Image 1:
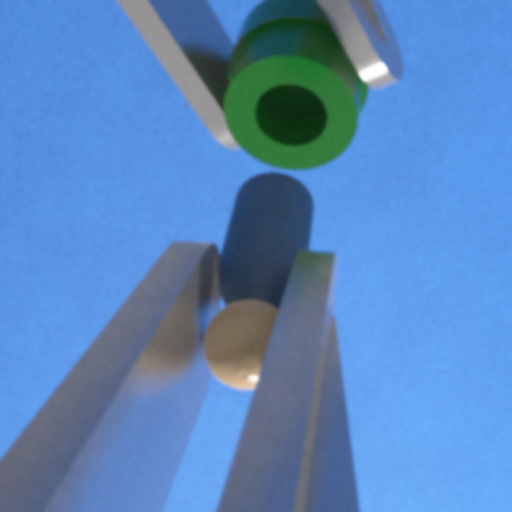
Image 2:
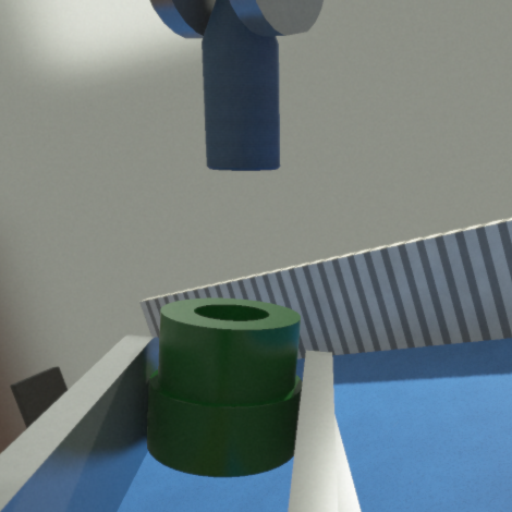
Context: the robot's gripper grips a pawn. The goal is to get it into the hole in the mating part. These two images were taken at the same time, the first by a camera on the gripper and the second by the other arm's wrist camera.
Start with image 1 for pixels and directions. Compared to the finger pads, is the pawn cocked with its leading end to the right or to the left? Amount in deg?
left, 2 deg
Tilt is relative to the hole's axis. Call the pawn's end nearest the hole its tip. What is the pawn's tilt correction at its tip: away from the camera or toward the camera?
The tip needs 6° toward the camera.
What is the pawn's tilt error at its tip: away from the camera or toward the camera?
The tip is off by 6° away from the camera.
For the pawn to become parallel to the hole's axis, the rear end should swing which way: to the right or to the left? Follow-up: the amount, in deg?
left, 1 deg
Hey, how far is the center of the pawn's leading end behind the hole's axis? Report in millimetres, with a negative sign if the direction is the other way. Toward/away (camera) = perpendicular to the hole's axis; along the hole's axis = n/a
1.1
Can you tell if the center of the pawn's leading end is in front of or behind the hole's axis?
behind
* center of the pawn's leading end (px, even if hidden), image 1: (275, 204)
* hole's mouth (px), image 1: (291, 115)
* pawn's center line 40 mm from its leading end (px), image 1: (243, 371)
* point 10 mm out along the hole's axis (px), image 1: (284, 145)
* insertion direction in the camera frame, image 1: [0.00, -0.60, 0.80]
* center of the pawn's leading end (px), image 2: (243, 168)
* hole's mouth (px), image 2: (232, 312)
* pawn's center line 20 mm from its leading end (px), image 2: (240, 48)
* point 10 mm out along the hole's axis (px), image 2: (235, 258)
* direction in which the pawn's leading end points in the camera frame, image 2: [-0.01, 0.97, 0.25]
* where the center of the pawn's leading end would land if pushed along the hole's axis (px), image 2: (234, 311)
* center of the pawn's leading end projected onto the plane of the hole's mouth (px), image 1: (292, 121)
